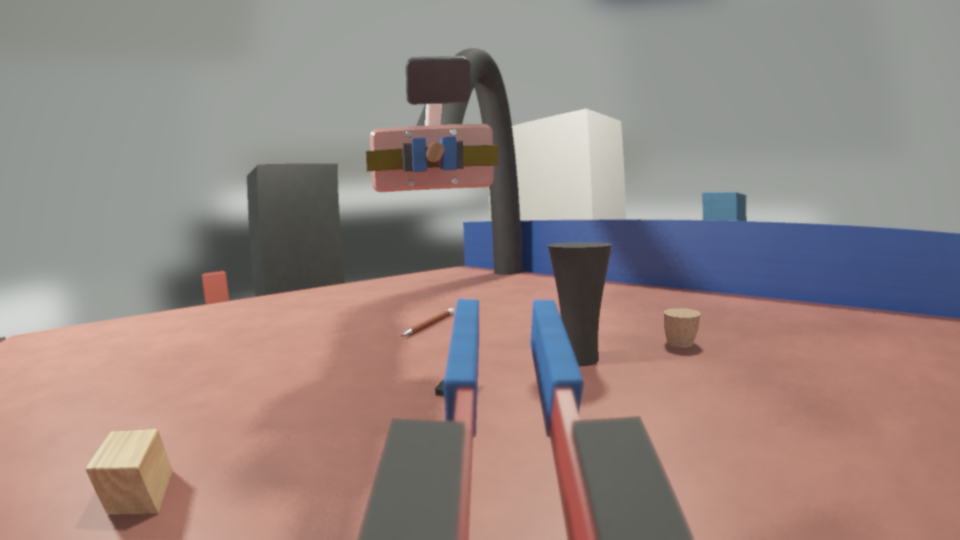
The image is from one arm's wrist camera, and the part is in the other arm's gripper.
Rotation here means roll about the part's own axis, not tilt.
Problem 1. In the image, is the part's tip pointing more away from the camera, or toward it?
Toward

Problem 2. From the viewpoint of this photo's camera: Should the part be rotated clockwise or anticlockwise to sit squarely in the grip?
Anticlockwise
